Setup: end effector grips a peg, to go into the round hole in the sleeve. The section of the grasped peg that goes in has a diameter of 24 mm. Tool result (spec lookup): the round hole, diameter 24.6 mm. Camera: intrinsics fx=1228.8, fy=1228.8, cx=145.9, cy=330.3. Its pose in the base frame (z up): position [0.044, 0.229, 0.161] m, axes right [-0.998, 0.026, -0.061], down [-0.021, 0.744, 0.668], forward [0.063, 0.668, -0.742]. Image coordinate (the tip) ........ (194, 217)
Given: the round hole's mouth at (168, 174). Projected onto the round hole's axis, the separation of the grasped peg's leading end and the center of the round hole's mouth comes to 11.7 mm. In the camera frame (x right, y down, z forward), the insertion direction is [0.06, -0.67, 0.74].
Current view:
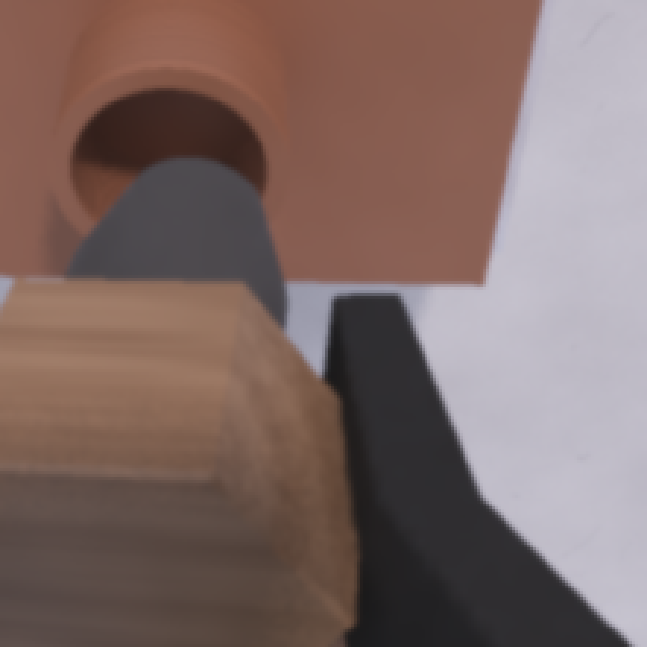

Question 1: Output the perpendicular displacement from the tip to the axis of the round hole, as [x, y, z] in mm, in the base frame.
[3.5, 2.2, 0.0]
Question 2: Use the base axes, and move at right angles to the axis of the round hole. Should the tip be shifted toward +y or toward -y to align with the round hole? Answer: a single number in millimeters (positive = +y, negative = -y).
2.2
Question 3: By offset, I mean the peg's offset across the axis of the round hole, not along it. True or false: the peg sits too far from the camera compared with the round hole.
False
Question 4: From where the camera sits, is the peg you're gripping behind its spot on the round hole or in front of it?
In front
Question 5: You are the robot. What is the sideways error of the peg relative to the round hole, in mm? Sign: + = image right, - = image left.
+3.4 mm
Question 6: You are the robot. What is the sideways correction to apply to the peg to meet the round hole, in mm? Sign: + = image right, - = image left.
-3.4 mm
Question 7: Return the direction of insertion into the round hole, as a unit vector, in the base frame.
[0.00, 0.00, -1.00]
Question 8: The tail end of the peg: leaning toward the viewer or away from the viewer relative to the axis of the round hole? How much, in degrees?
1° away
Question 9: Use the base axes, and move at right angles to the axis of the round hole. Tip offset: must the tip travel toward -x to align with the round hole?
No
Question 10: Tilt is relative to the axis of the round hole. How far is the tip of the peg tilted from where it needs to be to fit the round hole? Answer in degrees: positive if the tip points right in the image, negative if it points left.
+6°
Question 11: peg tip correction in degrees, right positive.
-6
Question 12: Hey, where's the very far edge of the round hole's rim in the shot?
(164, 252)
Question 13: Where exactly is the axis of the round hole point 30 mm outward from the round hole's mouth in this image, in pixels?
(155, 336)
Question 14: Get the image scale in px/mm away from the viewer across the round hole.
6.7
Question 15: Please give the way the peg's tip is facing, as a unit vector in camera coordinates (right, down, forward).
[0.16, -0.67, 0.72]
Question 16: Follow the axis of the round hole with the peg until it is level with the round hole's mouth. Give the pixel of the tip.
(197, 160)
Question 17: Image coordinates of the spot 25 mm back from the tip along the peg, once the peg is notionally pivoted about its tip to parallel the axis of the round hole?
(186, 366)
